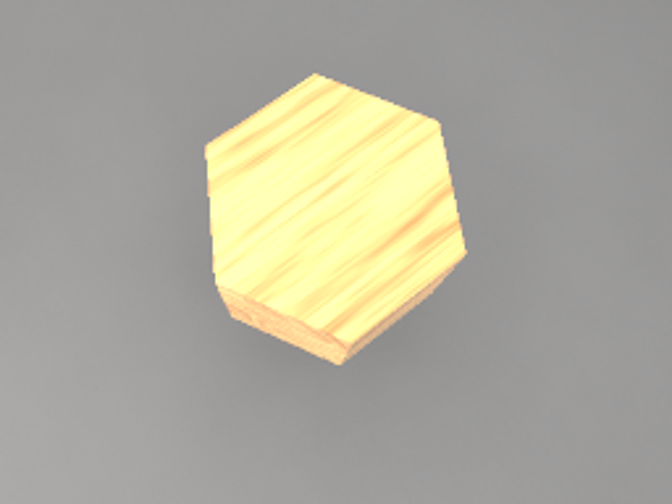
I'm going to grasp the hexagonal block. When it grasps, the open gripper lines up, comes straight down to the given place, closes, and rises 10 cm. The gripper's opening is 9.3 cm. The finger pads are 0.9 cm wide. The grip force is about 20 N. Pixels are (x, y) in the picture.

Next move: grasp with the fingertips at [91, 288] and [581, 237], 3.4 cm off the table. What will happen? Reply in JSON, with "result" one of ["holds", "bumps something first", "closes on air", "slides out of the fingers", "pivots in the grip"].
{"result": "holds"}
